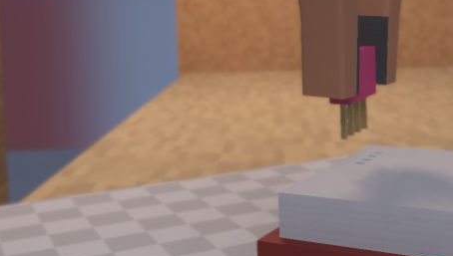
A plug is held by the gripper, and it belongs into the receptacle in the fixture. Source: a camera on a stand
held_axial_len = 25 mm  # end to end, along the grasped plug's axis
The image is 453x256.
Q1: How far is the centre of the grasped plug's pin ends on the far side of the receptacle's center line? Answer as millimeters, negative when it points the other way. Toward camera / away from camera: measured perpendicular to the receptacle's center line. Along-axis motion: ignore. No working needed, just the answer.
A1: -11

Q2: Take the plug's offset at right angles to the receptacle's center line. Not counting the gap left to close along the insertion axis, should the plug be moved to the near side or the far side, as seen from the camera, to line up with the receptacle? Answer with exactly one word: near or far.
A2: far
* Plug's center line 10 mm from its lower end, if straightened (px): (354, 100)
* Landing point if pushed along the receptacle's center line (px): (355, 166)
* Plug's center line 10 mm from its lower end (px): (353, 100)
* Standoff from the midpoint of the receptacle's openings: 10 mm
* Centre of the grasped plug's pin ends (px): (354, 133)

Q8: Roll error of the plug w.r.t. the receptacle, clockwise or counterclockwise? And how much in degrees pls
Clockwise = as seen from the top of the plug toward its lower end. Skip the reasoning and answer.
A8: 0°
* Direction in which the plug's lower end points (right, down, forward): [0.03, 0.99, 0.12]
